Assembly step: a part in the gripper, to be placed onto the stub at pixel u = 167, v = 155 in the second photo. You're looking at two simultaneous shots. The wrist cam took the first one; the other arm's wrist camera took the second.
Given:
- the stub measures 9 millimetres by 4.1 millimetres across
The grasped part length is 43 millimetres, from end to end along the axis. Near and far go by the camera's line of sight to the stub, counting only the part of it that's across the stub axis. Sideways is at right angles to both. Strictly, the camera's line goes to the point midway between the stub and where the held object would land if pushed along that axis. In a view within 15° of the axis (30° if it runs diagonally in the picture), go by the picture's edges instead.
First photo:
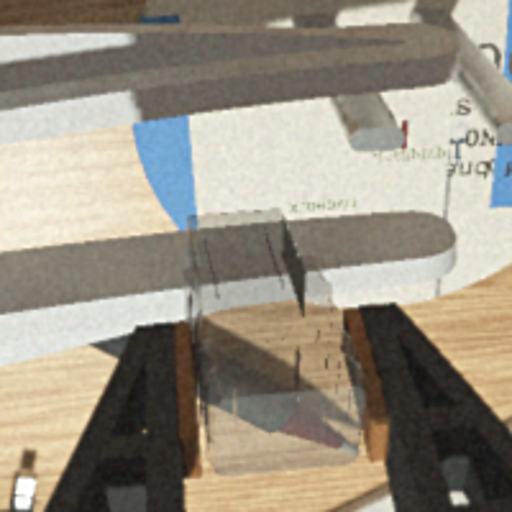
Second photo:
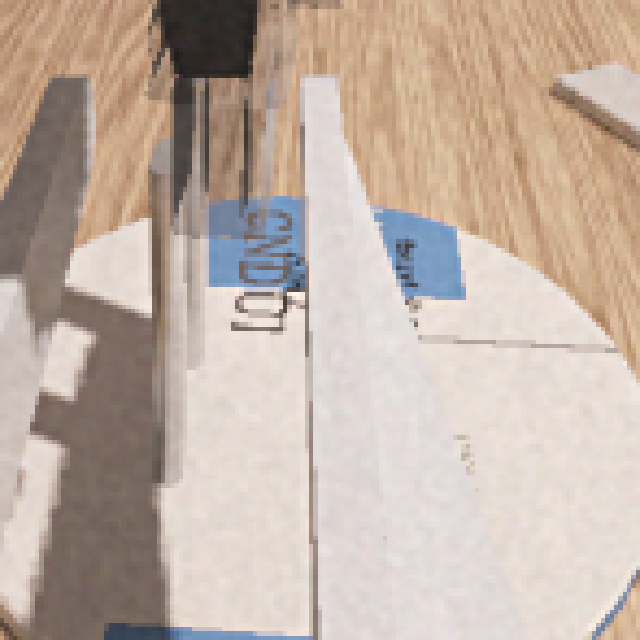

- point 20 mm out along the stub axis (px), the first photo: (411, 205)
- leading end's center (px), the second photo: (225, 203)
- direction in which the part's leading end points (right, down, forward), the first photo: [-0.05, -0.69, 0.72]
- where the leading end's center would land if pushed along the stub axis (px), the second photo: (225, 271)
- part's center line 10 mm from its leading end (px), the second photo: (226, 122)
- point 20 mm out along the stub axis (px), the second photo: (166, 18)
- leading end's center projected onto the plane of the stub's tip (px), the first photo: (228, 207)
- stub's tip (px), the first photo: (377, 140)
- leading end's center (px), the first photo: (235, 237)
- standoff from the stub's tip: 9.1 mm
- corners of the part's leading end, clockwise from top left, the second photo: (193, 167), (275, 172), (261, 243), (170, 236)
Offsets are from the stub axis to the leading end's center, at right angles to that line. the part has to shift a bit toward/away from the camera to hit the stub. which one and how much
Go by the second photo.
away, 25.1 mm
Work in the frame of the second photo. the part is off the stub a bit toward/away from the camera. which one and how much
toward, 25.1 mm
